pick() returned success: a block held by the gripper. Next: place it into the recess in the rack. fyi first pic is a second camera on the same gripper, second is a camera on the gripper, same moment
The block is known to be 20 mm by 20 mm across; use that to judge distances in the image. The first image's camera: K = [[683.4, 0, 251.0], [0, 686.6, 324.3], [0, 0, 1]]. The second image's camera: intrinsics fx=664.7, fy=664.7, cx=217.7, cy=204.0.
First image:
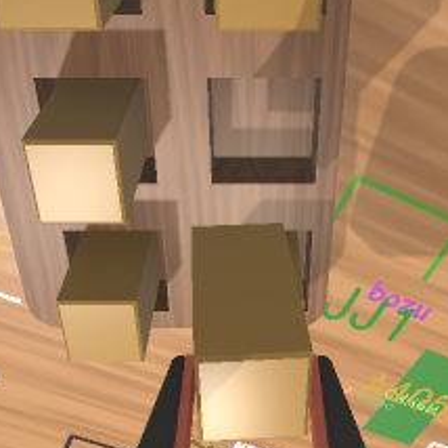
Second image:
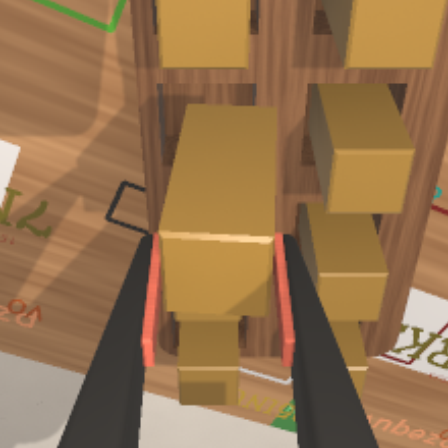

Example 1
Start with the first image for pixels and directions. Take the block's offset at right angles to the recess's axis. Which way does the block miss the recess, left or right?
left

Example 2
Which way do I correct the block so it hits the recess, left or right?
right

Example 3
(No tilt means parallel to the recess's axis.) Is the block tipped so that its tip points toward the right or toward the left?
Its tip points toward the left.

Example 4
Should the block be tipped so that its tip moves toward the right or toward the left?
Its tip should move toward the right.

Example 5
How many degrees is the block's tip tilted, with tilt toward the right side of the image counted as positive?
-5°

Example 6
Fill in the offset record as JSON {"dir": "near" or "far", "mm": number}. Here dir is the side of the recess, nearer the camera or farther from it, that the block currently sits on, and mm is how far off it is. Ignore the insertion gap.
{"dir": "far", "mm": 16}

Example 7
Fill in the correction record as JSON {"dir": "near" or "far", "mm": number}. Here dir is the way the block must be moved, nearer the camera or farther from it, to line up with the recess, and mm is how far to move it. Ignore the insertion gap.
{"dir": "near", "mm": 16}
